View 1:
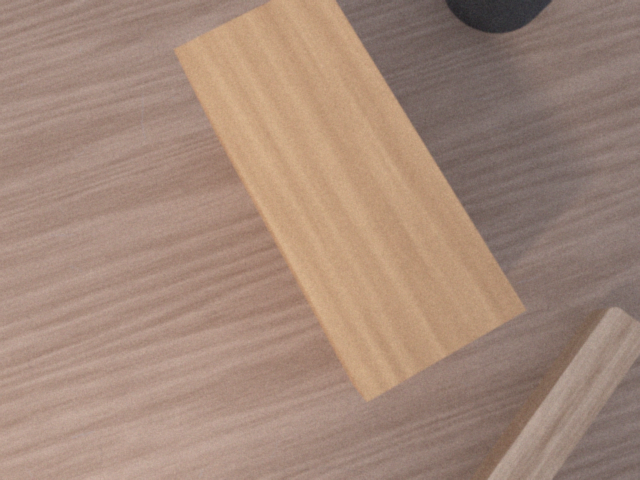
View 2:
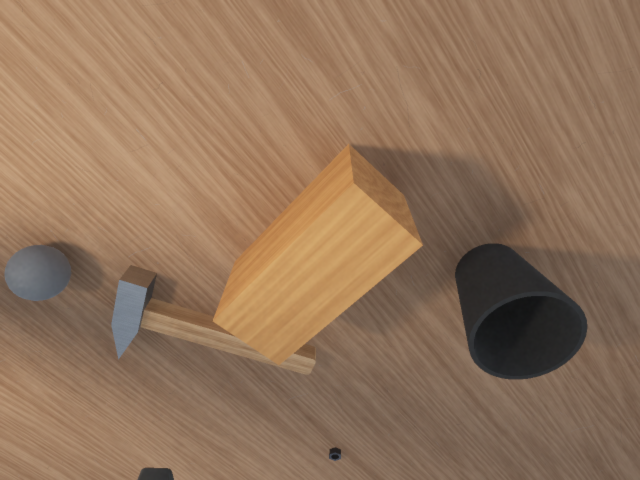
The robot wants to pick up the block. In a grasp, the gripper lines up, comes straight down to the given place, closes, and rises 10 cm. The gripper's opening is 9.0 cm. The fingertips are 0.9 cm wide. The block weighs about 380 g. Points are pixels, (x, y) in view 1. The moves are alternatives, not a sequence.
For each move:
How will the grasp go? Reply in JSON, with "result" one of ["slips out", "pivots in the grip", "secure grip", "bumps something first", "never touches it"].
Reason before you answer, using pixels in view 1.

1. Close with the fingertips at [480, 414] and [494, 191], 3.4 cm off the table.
Way in: clear.
The fingers overlap it by 4.5 cm from their tips.
They meet a corner or a slope.
That's too steep for friction to hold.
Answer: {"result": "slips out"}

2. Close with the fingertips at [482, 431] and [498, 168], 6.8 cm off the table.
Way in: clear.
The fingers overlap it by 1.0 cm from their tips.
They meet a corner or a slope.
That's too steep for friction to hold.
Answer: {"result": "slips out"}

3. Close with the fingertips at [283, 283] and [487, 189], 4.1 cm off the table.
Way in: clear.
The fingers overlap it by 3.8 cm from their tips.
Width at the pads: 6.0 cm
Once gripped, the pads press on it about 10° from head-on.
Weight: about 380 g
Center of mass: [338, 202], 2.1 cm horizontally from the middle of where it's gripped
The pads can hold that.
Answer: {"result": "secure grip"}
